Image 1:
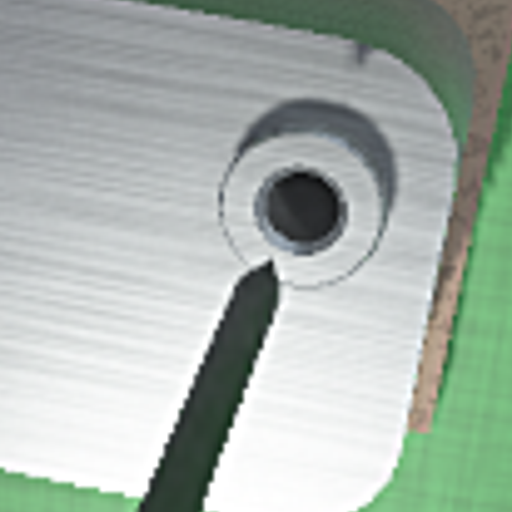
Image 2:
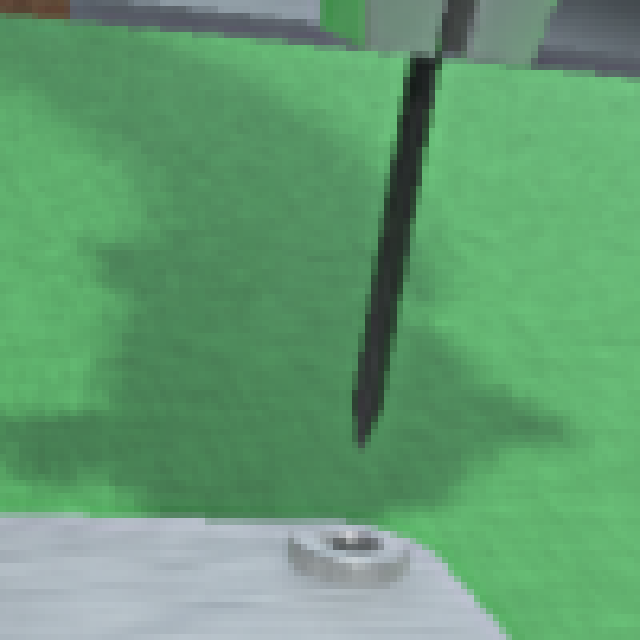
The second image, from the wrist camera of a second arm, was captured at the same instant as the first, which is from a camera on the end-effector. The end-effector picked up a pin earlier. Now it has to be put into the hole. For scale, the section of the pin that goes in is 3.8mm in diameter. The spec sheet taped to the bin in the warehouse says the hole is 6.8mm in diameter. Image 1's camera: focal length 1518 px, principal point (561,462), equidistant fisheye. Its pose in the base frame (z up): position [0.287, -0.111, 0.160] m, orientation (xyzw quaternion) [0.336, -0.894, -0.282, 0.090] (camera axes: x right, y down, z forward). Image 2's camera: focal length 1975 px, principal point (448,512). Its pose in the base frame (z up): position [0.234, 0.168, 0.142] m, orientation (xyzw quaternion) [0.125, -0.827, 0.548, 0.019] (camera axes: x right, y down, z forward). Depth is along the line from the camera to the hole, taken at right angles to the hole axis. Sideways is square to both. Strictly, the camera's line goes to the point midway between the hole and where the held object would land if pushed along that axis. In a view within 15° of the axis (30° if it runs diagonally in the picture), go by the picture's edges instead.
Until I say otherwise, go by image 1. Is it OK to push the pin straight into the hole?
Not yet. Swing the pin's back end 5° to the near side, pivoting on its tip. Then push it straight in.
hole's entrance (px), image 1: (300,211)
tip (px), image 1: (270,262)
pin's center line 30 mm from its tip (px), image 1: (189,461)
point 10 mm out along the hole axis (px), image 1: (281,249)
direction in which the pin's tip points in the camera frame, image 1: [0.01, -0.54, 0.84]
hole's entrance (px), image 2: (350,541)
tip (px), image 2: (359,449)
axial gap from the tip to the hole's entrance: 12.2 mm
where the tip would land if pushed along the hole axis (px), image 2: (347,542)
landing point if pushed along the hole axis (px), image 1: (295,215)
